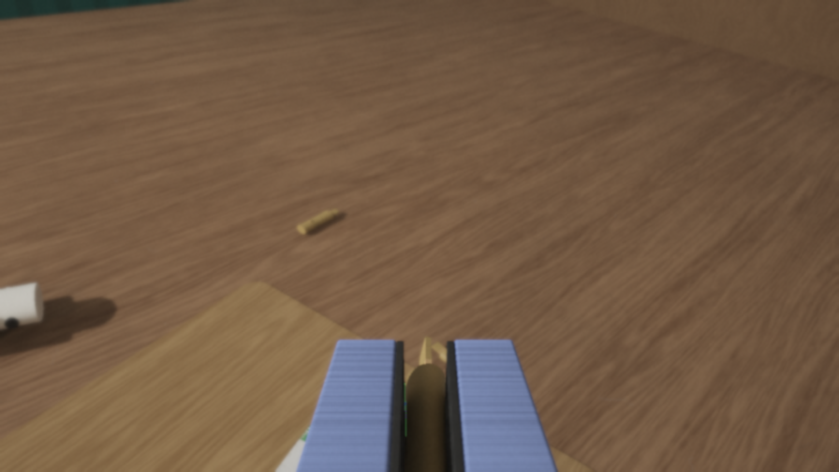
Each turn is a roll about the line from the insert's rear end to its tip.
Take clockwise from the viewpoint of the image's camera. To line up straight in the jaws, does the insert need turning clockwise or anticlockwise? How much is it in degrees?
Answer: Anticlockwise, 11 deg
